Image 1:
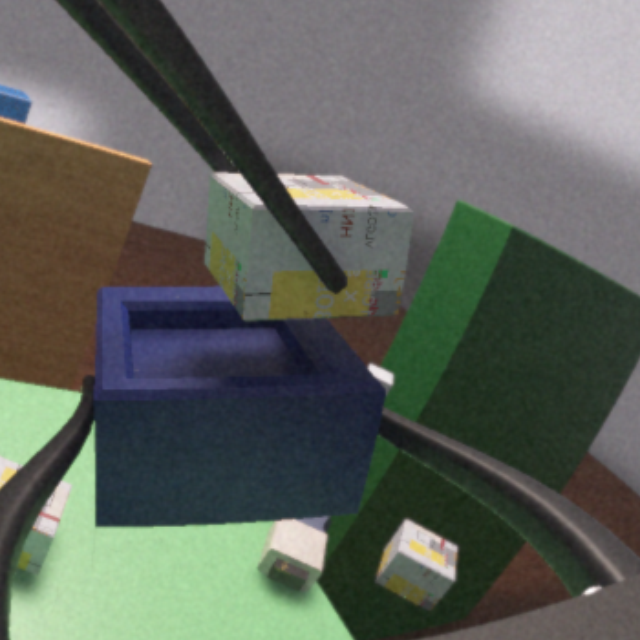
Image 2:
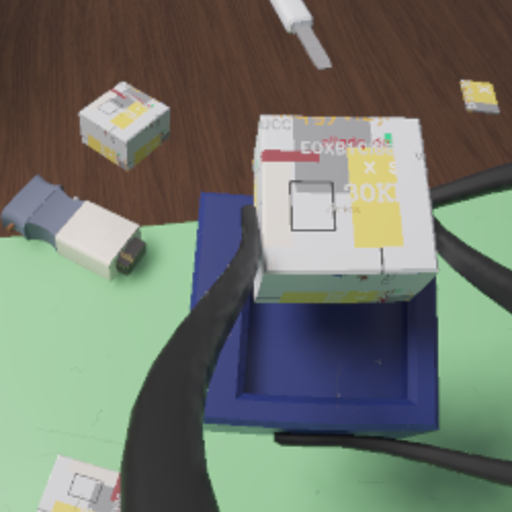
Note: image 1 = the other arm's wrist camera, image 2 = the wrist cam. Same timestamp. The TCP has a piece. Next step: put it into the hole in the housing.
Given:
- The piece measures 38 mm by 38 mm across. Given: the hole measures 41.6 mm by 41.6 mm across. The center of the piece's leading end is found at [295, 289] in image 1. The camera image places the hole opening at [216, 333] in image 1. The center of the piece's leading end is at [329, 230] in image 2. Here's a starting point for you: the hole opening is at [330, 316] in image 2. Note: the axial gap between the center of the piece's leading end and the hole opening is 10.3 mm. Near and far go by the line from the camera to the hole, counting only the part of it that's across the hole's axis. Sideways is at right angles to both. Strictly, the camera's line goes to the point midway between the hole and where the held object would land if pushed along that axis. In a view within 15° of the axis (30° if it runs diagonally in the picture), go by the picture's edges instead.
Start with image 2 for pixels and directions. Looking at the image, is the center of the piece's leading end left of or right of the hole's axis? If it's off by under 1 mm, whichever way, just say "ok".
Left
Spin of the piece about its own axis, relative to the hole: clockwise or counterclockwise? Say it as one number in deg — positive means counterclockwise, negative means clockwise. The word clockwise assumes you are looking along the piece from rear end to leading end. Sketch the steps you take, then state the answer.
Across its leading end, its midline runs from [256, 230] to [398, 230]
Matched to the hole, that would run from [256, 226] to [399, 234]
So it's rolled about 4° counterclockwise
Answer: +4
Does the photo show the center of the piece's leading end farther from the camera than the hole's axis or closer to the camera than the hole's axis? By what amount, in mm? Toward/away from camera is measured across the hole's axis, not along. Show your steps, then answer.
Image 2: leading end at [329, 230], hole at [330, 316]
Image 1: leading end at [295, 289], hole at [216, 333]
Let g be the gap along the axis, d the offset away from image 2's camera, and s the offset to the right in image 2
s ≈ -11.3 mm
In image 2 it looks 17.2 mm out along the axis: 0.27 g + 0.96 d + 0.11 s = 17.2
In image 1 it looks 12.0 mm out along the axis: 0.92 g - 0.11 d - 0.38 s = 12.0
Solving: g = 10.3 mm, d = 16.3 mm
Answer: Farther, 16.3 mm
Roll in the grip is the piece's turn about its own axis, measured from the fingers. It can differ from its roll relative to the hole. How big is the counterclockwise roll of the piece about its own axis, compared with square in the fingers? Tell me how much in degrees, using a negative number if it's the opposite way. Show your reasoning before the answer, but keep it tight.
Across its leading end, its midline runs from [256, 230] to [398, 230]
Square in the fingers, that would run from [256, 230] to [398, 230]
So it's rolled about 0°
Answer: 0
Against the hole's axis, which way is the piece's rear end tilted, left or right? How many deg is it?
0°
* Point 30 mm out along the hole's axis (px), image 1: [223, 212]
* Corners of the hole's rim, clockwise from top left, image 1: [128, 303], [276, 302], [324, 369], [135, 374]
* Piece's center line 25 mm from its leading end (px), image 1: [305, 189]
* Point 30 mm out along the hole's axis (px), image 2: [353, 285]
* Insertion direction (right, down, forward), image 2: [-0.01, 0.53, 0.85]
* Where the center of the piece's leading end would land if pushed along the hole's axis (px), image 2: [323, 244]
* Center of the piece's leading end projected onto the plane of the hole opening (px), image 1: [290, 328]
